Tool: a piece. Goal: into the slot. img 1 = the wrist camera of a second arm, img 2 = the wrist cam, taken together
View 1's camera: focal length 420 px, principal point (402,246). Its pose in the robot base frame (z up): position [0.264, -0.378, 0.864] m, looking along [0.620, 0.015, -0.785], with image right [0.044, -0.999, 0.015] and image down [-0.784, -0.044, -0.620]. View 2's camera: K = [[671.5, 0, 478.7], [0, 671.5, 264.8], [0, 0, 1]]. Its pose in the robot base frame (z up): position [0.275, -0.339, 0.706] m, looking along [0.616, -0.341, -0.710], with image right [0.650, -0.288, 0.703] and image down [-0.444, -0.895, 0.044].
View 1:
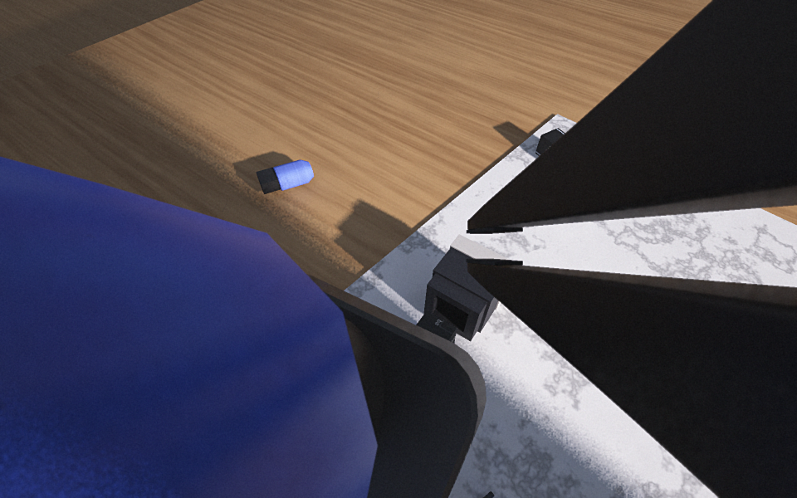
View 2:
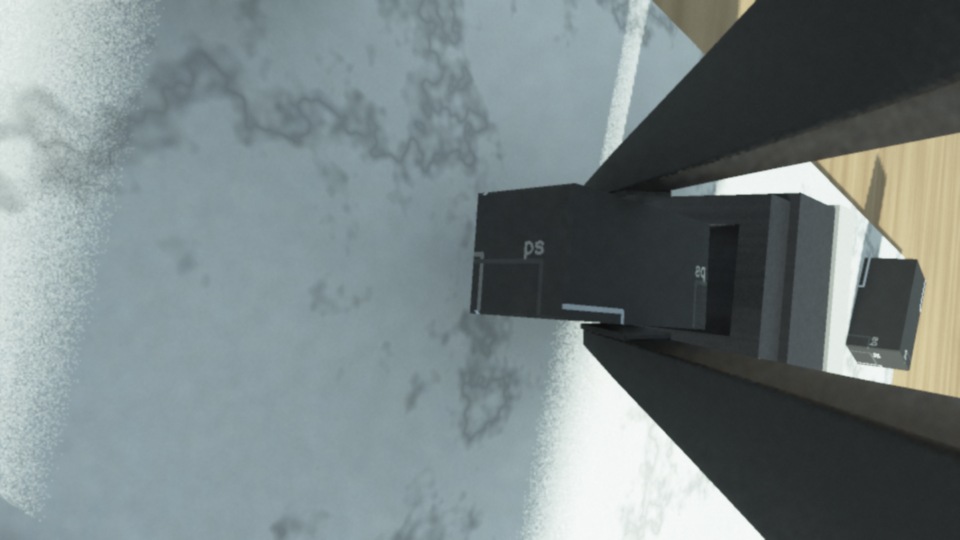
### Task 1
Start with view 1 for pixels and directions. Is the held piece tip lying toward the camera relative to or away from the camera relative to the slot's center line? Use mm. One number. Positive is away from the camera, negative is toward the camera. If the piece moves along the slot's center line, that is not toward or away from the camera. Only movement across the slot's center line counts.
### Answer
-1.5
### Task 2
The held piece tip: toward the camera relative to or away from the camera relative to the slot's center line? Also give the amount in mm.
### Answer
1.5 mm toward
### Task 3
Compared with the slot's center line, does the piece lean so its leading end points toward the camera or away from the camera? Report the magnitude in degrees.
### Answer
0°
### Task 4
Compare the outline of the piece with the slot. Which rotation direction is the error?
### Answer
Counterclockwise
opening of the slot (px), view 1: (449,313)
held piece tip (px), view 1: (441,327)
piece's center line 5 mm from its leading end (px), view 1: (436,333)
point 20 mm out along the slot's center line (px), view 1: (432,338)
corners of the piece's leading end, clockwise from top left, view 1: (427,310), (456,327), (453,342), (427,327)
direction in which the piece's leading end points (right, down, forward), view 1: [0.57, -0.64, 0.52]
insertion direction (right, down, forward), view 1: [0.57, -0.64, 0.52]
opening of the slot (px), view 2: (682,276)
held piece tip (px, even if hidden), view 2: (661,275)
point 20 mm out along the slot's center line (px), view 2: (633,268)
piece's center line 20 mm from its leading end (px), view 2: (606,266)
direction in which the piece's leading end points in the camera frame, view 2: [0.70, 0.10, 0.70]
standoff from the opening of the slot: 11.5 mm
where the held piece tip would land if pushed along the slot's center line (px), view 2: (688,280)
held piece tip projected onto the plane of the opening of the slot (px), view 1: (450,313)
